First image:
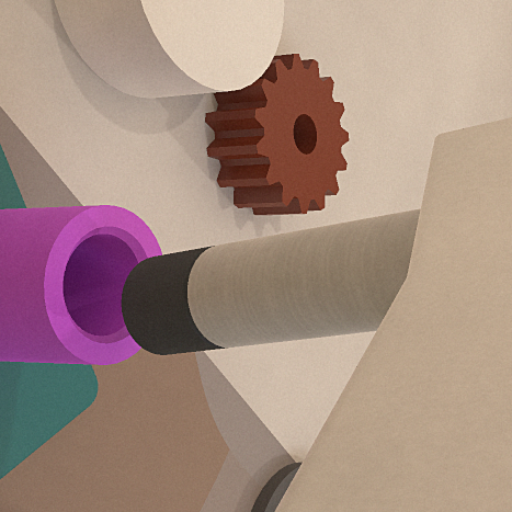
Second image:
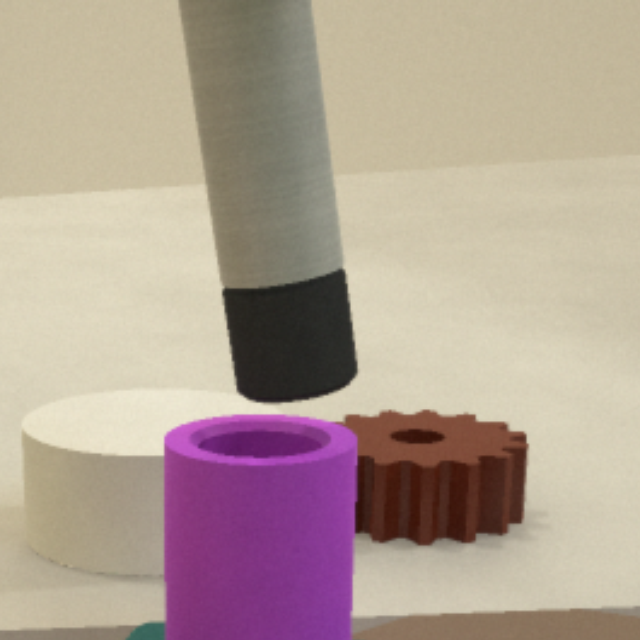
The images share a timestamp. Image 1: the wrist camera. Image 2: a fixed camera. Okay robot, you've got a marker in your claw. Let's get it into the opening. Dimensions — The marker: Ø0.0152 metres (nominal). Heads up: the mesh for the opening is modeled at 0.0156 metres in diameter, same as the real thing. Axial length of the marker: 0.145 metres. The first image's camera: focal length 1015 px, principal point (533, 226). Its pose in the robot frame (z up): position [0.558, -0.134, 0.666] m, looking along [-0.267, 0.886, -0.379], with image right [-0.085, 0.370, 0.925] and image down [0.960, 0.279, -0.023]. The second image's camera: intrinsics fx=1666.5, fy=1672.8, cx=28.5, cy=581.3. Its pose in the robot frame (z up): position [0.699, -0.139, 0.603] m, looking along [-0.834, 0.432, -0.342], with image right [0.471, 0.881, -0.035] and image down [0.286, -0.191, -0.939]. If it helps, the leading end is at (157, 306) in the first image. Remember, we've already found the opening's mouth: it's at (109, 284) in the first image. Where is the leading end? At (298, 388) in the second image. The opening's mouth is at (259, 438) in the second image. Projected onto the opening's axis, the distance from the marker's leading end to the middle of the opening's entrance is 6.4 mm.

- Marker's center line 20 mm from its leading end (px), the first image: (255, 291)
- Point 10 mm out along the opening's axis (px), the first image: (161, 284)
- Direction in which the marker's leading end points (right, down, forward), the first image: [-0.87, 0.14, 0.46]
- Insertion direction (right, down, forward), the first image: [-0.93, 0.02, 0.38]
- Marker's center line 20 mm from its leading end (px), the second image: (275, 228)
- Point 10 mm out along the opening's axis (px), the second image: (260, 360)
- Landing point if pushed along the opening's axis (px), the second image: (297, 437)
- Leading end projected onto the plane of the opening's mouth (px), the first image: (125, 305)
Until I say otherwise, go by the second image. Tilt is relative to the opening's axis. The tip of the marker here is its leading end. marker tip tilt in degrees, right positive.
9
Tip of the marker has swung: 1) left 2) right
2
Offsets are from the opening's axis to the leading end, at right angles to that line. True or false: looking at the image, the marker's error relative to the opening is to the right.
True
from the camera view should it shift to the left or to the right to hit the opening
to the left
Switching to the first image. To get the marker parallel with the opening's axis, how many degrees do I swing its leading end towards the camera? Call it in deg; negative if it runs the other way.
6
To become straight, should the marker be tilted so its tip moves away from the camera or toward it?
It should be tilted so its tip moves toward the camera.
